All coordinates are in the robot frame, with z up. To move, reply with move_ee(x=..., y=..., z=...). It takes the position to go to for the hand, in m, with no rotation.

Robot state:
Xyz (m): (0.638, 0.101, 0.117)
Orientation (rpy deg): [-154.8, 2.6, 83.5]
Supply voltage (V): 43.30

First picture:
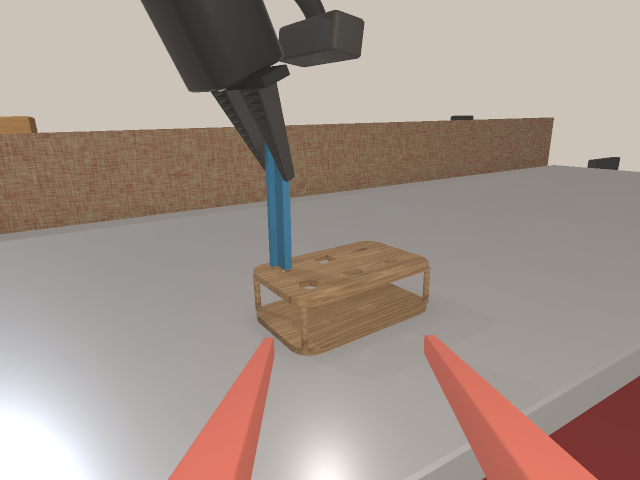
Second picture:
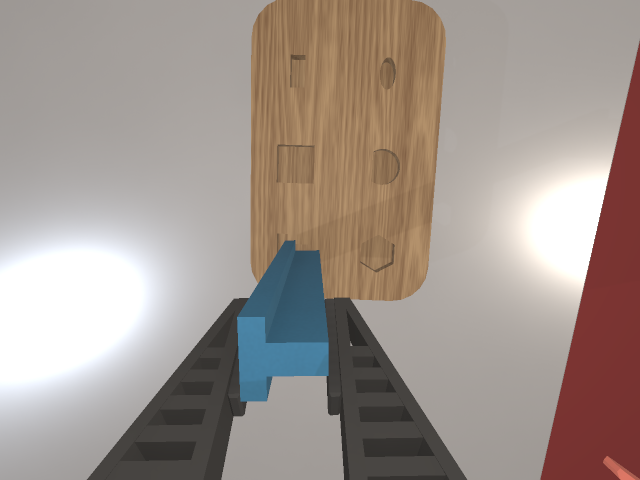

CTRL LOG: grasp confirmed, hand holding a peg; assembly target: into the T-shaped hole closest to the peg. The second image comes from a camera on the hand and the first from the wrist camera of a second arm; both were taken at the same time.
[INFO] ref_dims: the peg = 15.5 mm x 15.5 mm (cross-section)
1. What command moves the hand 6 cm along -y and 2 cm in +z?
move_ee(x=0.638, y=0.041, z=0.137)
